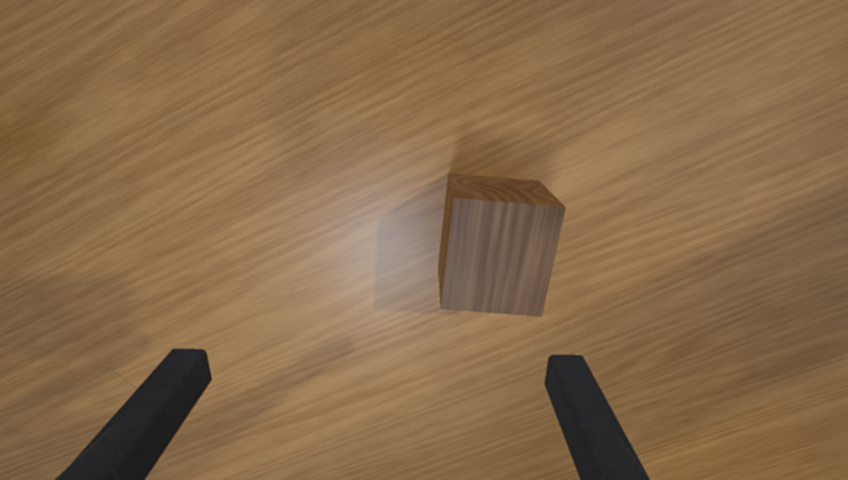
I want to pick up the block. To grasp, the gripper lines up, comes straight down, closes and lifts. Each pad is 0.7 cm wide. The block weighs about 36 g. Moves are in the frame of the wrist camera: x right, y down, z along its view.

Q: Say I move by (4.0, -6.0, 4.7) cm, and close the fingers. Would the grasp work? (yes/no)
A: no

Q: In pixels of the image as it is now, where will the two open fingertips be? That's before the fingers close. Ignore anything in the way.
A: (387, 158) and (621, 163)
